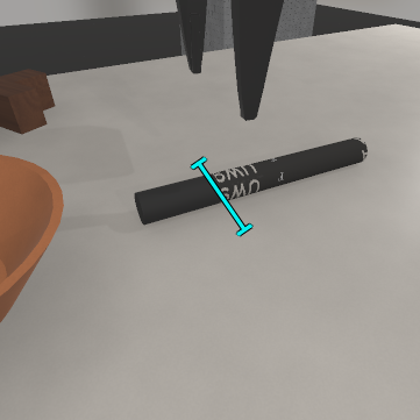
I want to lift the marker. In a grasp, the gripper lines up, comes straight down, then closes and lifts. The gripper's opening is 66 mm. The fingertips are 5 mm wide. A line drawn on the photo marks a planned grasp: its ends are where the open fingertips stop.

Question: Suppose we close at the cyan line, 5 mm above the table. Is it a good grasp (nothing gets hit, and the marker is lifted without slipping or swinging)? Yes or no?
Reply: Yes
